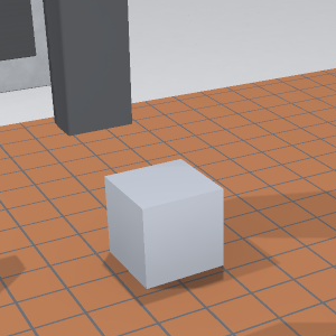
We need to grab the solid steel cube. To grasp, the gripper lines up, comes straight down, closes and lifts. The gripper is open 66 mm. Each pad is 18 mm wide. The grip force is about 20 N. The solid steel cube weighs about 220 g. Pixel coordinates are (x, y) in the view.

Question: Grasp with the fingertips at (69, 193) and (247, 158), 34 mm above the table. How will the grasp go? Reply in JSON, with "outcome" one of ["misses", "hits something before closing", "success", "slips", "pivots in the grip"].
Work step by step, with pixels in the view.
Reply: Way in: clear.
Between the pads: nothing. They close 3 mm short of it.
Answer: {"outcome": "misses"}
